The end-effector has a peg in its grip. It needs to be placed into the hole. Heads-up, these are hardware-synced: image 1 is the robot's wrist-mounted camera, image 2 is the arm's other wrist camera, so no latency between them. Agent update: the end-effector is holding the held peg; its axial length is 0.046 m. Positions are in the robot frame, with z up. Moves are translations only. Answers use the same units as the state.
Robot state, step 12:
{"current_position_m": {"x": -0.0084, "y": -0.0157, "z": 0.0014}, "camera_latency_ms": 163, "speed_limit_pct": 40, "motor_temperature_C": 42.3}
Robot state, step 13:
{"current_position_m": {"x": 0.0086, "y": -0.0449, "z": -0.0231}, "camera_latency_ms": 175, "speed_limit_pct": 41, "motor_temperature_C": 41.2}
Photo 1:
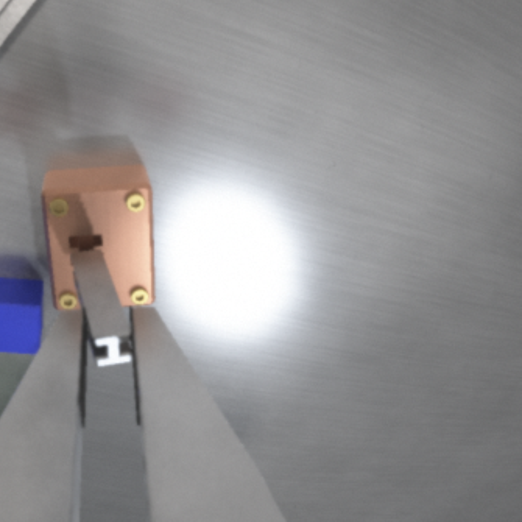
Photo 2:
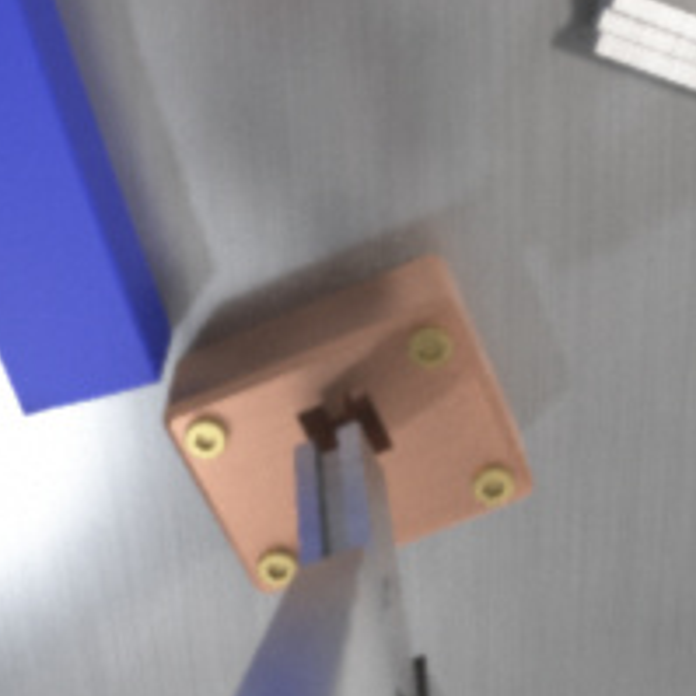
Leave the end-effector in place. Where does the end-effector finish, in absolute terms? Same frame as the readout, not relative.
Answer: {"x": 0.0086, "y": -0.0449, "z": -0.0231}
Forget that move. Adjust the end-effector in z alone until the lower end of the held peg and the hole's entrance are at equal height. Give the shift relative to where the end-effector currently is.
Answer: {"x": 0.0000, "y": 0.0000, "z": -0.0066}
